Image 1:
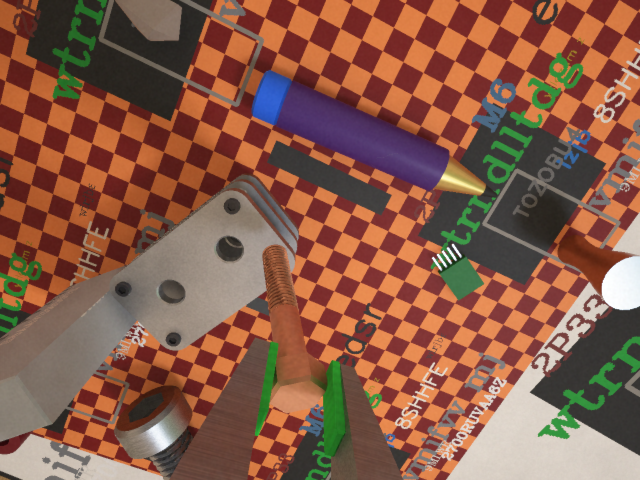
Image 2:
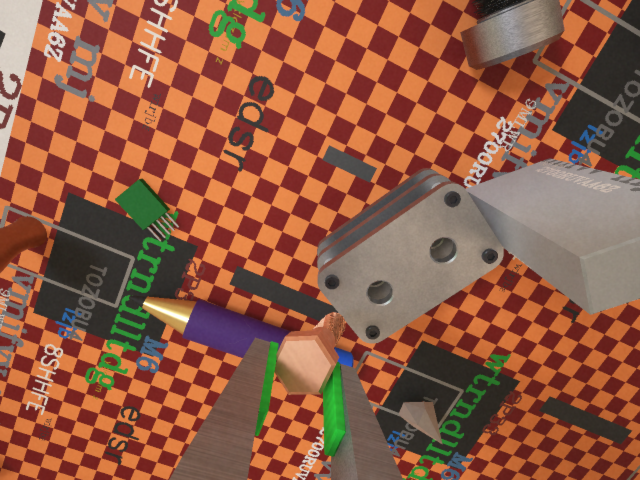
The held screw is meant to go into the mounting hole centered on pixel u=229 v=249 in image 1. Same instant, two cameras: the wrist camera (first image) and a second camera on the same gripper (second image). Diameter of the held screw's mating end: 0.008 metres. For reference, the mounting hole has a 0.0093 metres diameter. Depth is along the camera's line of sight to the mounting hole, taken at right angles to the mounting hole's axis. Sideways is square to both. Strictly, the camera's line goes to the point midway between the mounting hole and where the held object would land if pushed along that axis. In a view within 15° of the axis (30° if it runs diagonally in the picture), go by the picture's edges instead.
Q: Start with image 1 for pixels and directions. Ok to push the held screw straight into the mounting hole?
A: No. Swing the held screw's back end 17 degrees to the left and 13 degrees toward the viewer, pivoting on its leading end. Shift the held screw 14.1 mm to the left and 10.9 mm away from the viewer. Then guide it straight in.
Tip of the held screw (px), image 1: [274, 253]
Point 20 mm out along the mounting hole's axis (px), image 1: [215, 272]
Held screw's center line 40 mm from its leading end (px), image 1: [291, 359]
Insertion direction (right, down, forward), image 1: [-0.02, -0.31, 0.95]
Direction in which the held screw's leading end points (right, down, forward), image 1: [-0.20, -0.60, 0.77]
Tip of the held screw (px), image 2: [334, 324]
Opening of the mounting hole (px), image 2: [380, 293]
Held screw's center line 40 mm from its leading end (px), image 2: [311, 354]
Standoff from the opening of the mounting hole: 14.9 mm
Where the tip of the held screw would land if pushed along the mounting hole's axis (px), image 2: [332, 303]
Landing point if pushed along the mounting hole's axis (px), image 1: [278, 238]
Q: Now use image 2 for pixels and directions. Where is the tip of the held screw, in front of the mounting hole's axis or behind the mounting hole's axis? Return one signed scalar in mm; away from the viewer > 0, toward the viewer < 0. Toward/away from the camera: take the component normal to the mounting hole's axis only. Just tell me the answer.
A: 0.3
